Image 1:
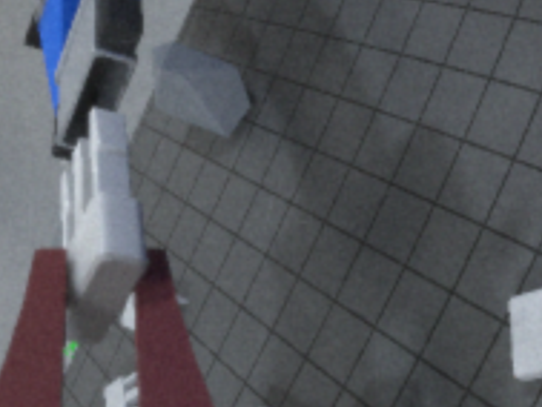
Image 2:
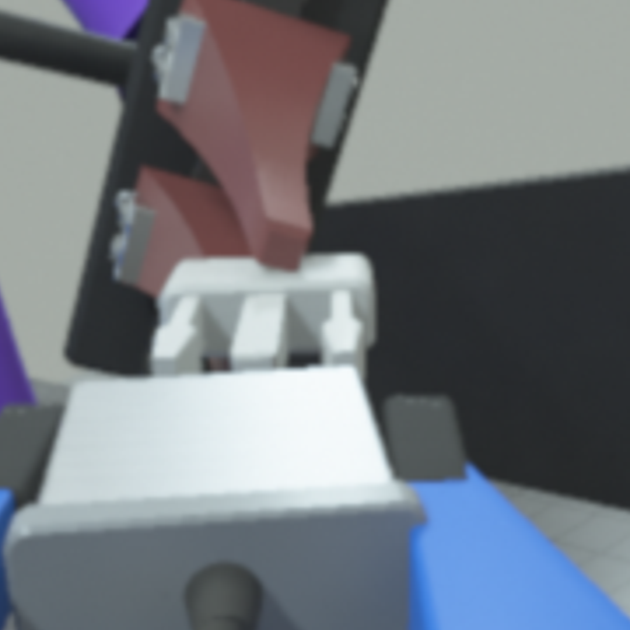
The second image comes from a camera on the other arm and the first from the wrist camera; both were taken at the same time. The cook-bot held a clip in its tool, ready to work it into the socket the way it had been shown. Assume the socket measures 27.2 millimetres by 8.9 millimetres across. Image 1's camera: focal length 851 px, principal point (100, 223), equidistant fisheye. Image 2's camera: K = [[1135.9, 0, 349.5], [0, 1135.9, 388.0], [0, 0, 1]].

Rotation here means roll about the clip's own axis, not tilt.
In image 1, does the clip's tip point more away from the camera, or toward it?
Away

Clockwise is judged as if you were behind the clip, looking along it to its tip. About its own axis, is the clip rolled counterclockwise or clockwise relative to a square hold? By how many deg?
19° clockwise
